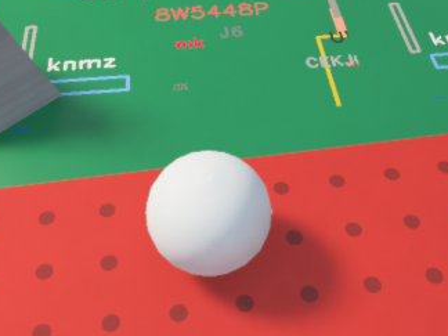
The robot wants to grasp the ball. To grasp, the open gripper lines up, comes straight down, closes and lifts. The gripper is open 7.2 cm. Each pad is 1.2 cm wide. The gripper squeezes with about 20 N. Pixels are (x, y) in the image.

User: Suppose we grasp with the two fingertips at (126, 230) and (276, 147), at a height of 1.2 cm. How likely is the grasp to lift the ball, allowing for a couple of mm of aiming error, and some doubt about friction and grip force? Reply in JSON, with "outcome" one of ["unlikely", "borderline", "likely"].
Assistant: {"outcome": "borderline"}
